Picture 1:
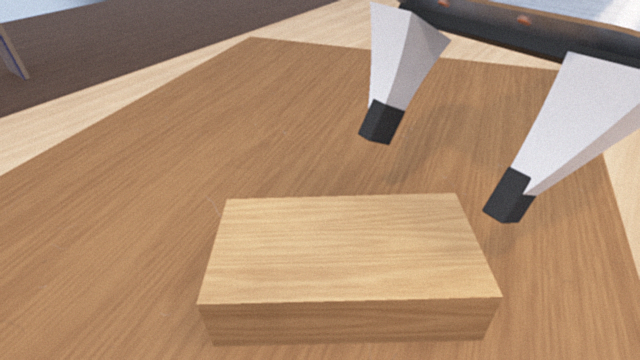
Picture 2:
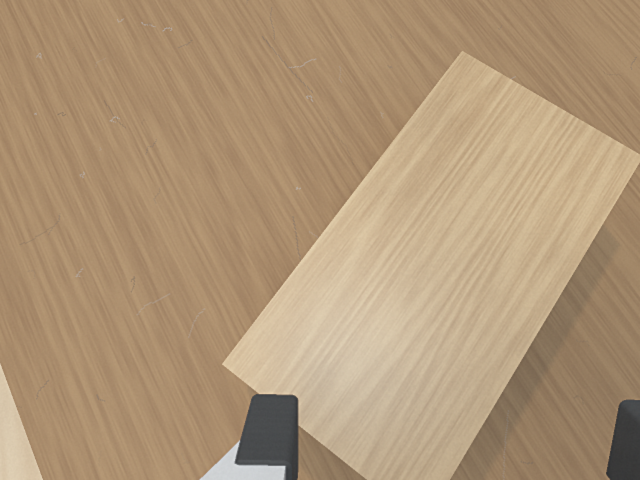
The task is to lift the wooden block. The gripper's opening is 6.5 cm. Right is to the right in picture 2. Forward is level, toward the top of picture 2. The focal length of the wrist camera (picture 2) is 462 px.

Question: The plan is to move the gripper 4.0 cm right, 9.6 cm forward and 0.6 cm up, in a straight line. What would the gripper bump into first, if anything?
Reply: Nothing

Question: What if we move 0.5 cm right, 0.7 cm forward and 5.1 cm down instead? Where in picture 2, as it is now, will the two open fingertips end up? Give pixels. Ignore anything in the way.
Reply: [322, 389] and [526, 392]
